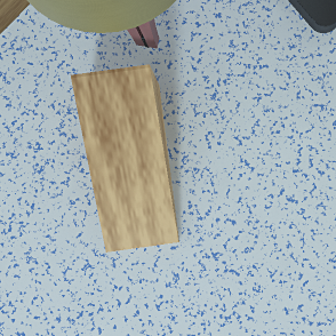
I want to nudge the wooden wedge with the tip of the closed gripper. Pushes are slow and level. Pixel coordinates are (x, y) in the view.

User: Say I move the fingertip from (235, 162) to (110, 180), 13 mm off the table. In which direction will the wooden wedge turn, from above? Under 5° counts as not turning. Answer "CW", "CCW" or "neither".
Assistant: CW
